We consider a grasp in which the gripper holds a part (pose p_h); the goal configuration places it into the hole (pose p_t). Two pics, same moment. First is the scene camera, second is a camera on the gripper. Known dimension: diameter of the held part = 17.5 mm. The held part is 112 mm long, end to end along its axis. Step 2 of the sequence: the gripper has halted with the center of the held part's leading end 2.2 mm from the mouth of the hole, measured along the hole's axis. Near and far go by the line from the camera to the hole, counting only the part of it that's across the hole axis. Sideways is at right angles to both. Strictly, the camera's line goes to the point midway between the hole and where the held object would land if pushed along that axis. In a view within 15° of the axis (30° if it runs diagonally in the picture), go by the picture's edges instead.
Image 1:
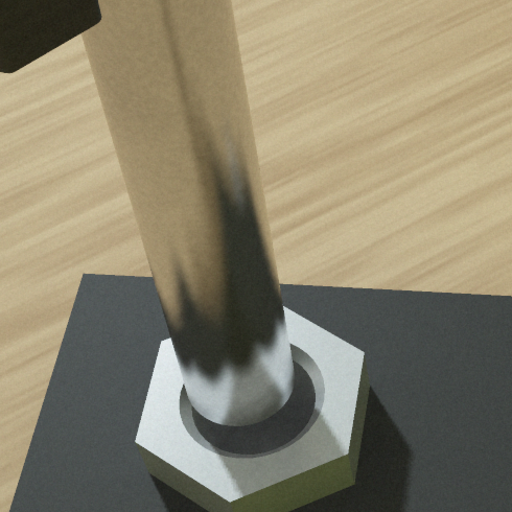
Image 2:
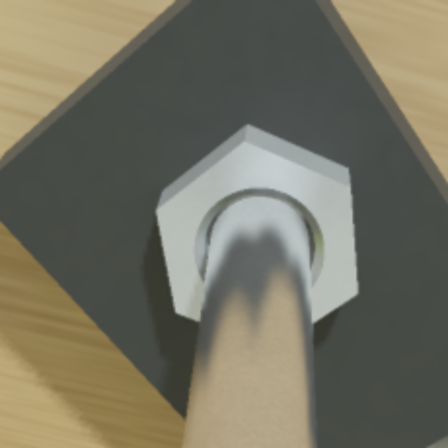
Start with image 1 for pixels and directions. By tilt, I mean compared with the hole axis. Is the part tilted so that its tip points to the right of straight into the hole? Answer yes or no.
no
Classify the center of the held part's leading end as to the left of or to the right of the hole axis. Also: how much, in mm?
left, 1.0 mm
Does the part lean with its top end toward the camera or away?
toward
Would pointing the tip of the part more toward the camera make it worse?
No
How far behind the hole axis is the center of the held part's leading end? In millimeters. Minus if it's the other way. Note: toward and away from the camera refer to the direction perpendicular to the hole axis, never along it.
2.2
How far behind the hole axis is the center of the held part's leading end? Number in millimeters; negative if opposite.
2.2
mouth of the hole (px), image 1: (252, 396)
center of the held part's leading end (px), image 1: (240, 380)
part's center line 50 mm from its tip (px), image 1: (193, 175)
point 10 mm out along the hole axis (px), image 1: (241, 361)
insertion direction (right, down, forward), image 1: [0.00, 0.56, 0.83]
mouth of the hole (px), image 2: (259, 252)
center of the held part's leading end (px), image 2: (259, 244)
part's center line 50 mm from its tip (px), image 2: (252, 404)
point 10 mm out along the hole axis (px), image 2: (257, 276)
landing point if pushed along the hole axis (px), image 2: (260, 239)
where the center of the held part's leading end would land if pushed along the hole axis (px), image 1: (242, 387)
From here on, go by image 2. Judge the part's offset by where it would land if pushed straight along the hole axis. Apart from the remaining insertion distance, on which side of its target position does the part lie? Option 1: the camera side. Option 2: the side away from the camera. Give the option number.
1
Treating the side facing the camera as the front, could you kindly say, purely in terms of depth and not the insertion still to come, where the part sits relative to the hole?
In front of it
